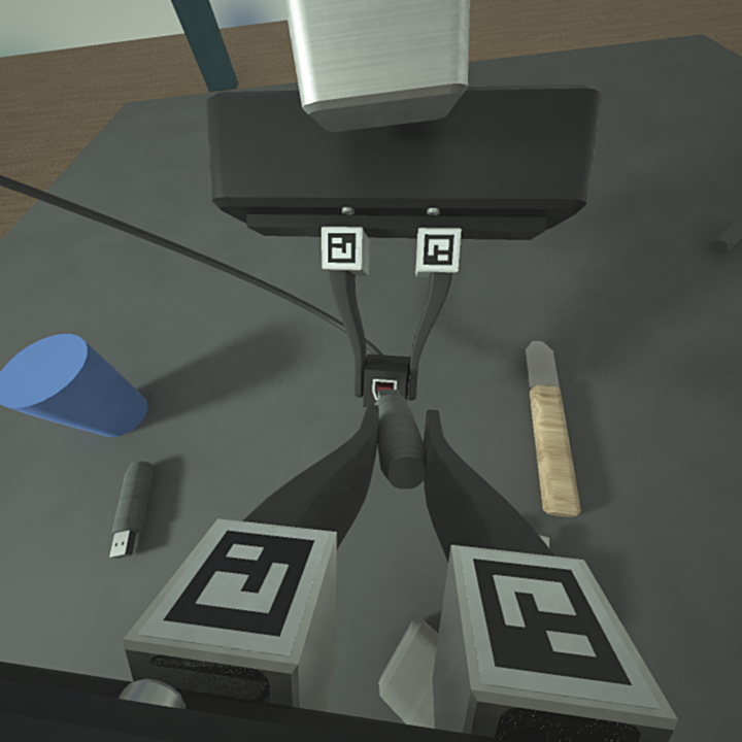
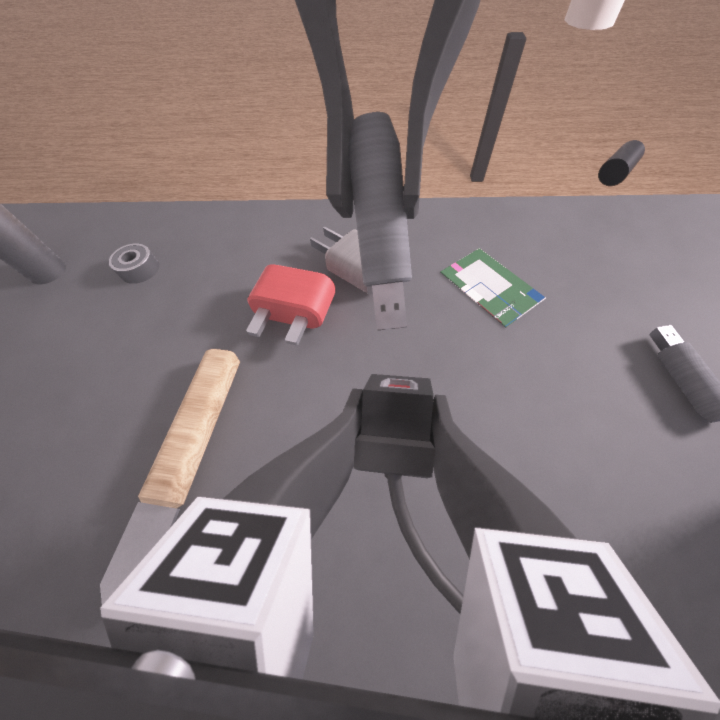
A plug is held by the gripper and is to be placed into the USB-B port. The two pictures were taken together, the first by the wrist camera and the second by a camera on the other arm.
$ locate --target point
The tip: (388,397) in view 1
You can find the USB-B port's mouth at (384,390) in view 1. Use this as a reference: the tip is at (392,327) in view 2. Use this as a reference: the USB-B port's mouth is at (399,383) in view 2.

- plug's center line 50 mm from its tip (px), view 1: (406,471)
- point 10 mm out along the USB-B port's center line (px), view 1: (382,398)
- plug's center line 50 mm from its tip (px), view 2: (371,126)
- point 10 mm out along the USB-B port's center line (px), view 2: (401,350)
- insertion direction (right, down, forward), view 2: [-0.05, 0.98, 0.21]
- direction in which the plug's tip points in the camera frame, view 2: [0.12, 0.98, 0.18]
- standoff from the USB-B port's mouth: 16 mm
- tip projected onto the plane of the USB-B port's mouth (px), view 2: (388,385)
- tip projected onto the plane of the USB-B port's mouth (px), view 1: (390,384)

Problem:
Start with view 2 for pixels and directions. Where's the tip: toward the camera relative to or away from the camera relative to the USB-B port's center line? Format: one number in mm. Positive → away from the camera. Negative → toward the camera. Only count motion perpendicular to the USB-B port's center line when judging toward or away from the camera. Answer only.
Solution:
-3

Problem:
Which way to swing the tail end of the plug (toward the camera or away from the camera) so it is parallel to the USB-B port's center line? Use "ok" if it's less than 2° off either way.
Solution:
ok

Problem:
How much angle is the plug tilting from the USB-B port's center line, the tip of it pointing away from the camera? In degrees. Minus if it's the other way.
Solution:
-1

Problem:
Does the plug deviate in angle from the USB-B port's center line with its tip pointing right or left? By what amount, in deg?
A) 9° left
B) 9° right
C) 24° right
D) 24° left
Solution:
B

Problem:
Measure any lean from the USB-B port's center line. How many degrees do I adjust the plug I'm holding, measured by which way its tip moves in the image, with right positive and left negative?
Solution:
-9°

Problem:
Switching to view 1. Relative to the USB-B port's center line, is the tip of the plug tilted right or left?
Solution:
left
